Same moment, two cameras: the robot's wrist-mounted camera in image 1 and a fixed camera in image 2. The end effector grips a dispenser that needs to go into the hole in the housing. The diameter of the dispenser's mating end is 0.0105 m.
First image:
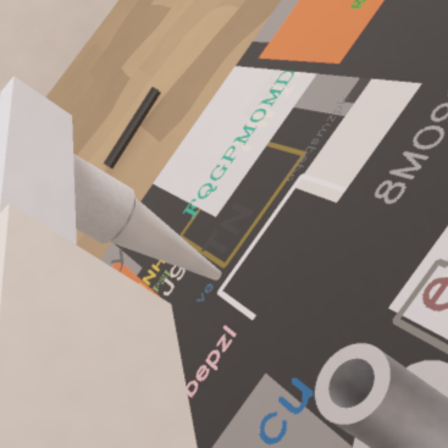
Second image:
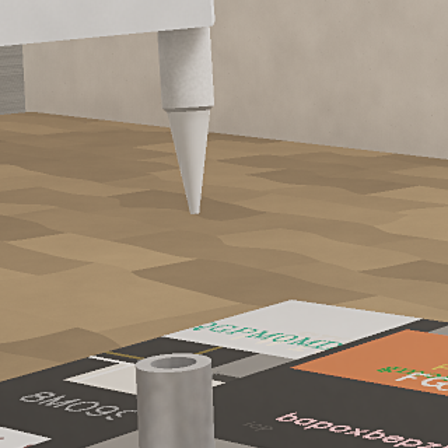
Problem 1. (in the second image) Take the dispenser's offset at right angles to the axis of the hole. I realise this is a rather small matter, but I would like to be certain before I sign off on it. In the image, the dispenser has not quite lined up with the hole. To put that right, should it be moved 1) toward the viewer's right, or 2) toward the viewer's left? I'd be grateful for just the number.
2
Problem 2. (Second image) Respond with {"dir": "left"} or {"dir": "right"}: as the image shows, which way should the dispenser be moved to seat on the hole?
{"dir": "left"}
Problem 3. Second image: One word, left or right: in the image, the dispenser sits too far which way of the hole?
right
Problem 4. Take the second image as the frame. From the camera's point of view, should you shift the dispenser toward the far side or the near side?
The near side
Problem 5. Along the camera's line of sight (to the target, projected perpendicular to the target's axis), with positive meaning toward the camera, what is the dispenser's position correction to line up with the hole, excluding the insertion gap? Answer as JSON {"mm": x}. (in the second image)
{"mm": 2.7}
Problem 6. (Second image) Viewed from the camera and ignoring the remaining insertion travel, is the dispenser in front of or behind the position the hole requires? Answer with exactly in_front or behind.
behind
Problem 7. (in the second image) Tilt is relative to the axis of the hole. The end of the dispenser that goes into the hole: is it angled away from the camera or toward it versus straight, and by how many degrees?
Toward the camera, 4°
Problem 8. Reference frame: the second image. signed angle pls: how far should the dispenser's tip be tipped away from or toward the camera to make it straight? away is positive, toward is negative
+4°
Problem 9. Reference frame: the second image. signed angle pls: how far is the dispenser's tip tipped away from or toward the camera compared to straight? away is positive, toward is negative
-4°
